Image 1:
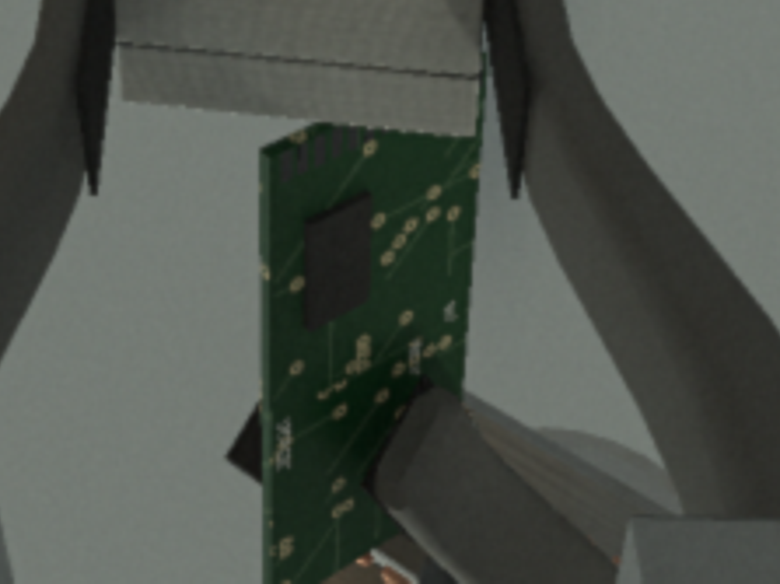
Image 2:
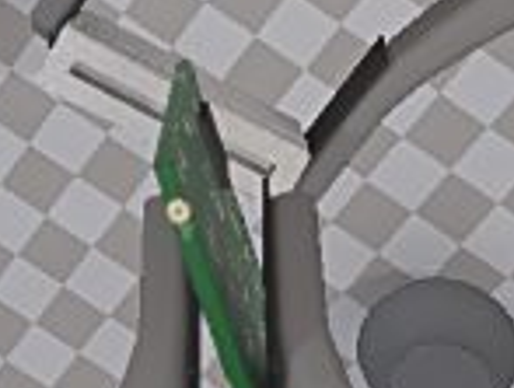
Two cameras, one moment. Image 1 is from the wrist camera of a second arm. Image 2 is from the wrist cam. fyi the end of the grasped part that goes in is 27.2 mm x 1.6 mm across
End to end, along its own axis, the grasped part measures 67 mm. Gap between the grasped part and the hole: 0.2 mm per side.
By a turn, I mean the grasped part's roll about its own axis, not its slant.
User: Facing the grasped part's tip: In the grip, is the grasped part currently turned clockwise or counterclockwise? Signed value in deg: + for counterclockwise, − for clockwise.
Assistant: -17.0
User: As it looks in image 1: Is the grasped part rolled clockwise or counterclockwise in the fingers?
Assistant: clockwise
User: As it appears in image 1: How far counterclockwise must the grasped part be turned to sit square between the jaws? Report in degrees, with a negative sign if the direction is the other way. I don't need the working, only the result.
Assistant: 17.0
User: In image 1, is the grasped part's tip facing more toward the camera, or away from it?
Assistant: toward
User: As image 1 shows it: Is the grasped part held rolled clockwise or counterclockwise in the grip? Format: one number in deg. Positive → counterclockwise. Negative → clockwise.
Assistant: -17.0
